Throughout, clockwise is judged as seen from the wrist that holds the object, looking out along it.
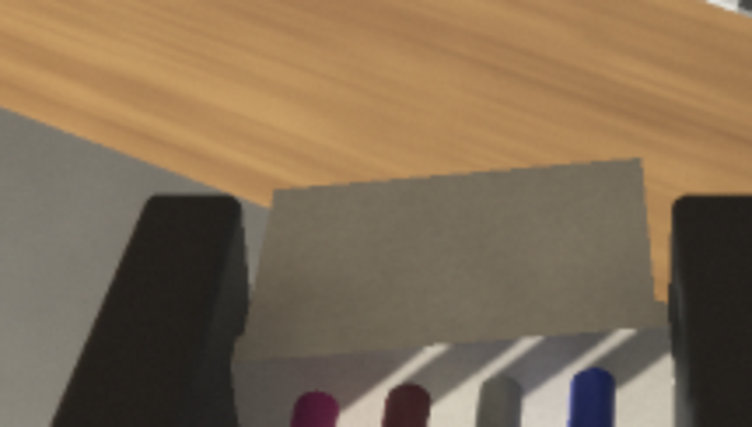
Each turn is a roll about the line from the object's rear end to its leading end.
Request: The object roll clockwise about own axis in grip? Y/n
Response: No
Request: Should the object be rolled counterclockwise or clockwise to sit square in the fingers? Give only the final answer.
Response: Clockwise
